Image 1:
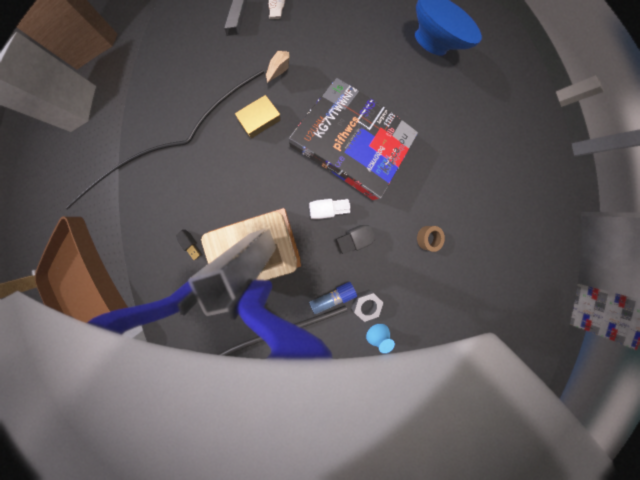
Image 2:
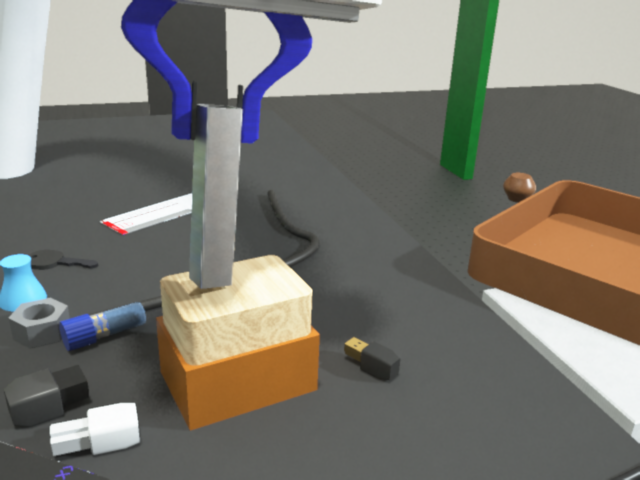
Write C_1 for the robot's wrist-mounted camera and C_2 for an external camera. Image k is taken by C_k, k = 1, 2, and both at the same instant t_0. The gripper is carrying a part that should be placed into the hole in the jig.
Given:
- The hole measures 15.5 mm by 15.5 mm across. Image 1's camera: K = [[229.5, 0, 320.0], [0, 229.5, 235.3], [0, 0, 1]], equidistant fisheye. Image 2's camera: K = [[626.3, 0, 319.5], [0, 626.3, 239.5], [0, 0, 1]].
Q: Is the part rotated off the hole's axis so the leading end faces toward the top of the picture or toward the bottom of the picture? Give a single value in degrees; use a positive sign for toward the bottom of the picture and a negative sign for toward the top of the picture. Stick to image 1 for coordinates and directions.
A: -8.7

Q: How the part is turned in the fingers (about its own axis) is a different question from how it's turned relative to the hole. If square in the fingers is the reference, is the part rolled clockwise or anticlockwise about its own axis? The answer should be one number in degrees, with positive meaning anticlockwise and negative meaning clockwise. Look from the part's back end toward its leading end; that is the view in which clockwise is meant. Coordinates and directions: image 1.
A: 15.9

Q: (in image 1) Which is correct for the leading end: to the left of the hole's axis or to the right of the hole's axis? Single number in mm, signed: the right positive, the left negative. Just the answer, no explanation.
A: -3.6

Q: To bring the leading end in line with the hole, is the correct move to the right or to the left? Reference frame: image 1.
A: Right

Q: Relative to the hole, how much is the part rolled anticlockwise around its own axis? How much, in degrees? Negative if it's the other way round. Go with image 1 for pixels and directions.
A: 2.2

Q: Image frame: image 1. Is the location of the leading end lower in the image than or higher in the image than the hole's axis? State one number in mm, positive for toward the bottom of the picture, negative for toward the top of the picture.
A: -12.0

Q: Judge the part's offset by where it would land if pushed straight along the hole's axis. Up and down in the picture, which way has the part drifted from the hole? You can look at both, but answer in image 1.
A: Up
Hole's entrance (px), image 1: x=269, y=258
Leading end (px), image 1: x=262, y=241
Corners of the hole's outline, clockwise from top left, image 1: x=255, y=250, x=276, y=244, x=283, y=265, x=262, y=271
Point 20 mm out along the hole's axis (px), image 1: x=265, y=263
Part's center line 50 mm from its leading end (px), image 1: x=236, y=268
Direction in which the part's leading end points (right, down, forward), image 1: [-0.02, -0.21, 0.98]
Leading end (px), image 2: x=210, y=281
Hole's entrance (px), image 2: x=201, y=283
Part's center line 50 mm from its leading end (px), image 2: x=215, y=169
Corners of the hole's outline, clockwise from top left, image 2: x=179, y=279, x=211, y=273, x=223, y=287, x=190, y=295
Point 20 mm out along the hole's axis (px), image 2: x=199, y=244
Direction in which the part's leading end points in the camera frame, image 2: [-0.09, 0.96, 0.27]
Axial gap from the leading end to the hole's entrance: 7.7 mm
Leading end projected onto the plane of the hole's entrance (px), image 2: x=211, y=296
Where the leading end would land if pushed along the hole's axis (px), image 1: x=263, y=240

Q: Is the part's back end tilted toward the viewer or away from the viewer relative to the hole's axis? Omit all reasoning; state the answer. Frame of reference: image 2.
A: Away
